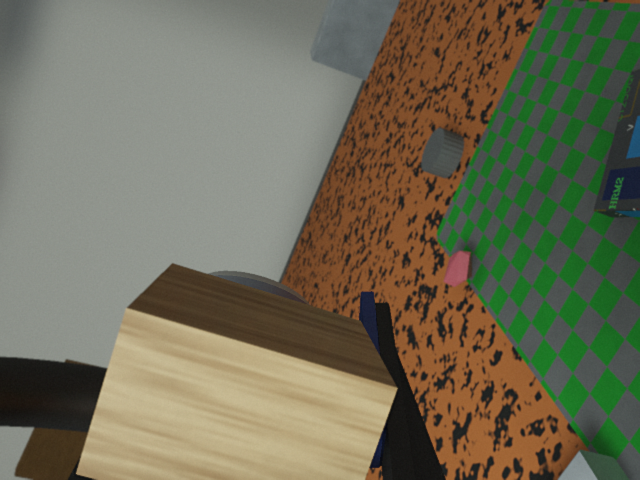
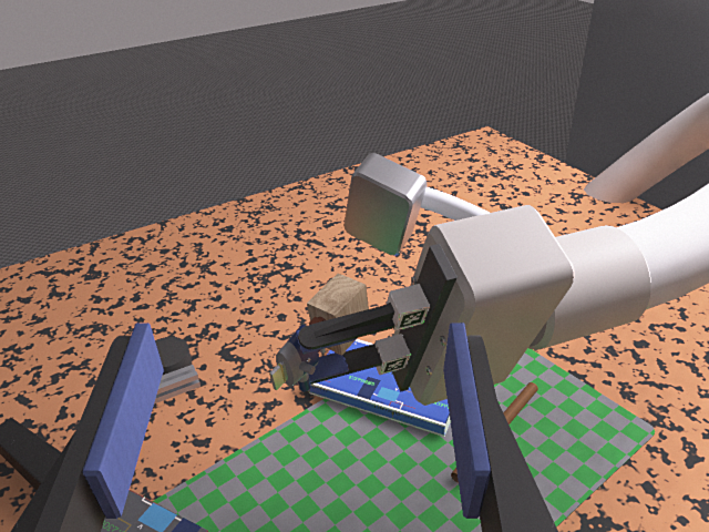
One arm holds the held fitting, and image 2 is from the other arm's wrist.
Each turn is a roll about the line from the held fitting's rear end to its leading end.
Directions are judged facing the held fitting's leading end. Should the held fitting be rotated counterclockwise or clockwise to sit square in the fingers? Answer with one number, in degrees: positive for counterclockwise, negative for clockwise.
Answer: -18
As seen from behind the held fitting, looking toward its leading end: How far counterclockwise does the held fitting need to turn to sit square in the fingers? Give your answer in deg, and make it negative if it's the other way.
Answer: 18
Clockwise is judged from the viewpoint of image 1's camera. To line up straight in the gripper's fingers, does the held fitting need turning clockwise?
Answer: no
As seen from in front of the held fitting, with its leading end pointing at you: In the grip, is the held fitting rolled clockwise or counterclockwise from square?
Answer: counterclockwise
